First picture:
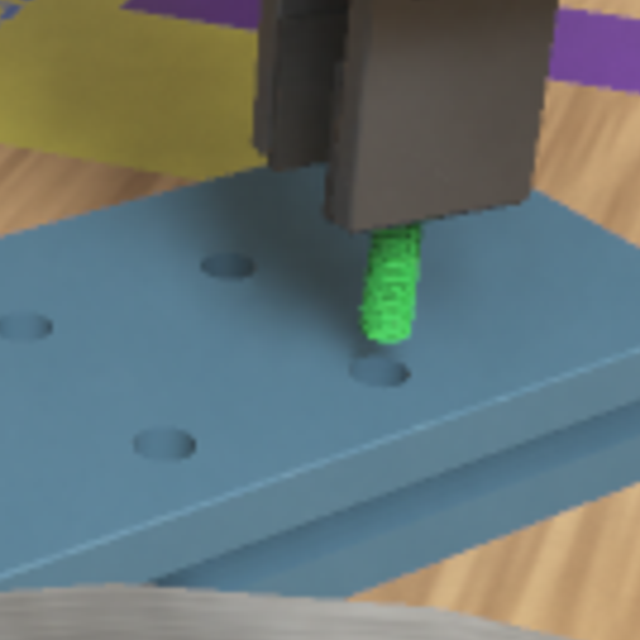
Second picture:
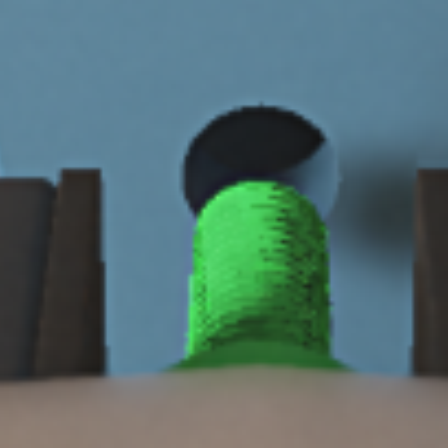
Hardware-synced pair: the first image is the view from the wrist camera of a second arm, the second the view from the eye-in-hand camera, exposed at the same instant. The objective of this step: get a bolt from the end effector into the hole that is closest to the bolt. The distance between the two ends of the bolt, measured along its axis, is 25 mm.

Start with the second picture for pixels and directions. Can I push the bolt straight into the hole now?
Yes. It's lined up and straight, so guide it straight in.
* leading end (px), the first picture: (385, 329)
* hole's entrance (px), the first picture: (379, 372)
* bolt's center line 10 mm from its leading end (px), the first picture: (394, 252)
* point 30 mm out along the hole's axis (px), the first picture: (405, 134)
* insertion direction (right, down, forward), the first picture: [-0.02, 0.82, 0.58]
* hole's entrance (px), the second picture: (260, 177)
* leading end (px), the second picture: (260, 239)
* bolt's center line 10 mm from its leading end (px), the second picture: (259, 354)
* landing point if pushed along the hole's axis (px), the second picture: (260, 181)
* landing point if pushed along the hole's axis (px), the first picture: (380, 371)
